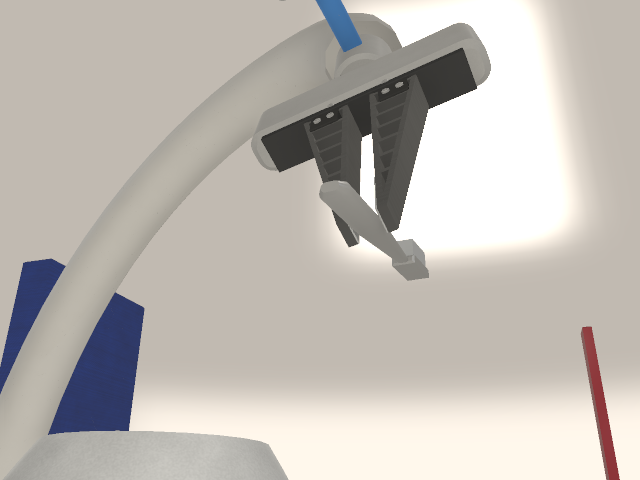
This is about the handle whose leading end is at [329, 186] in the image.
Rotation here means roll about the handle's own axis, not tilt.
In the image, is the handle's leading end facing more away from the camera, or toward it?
toward
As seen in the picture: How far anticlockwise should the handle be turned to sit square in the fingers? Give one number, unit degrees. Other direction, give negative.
12
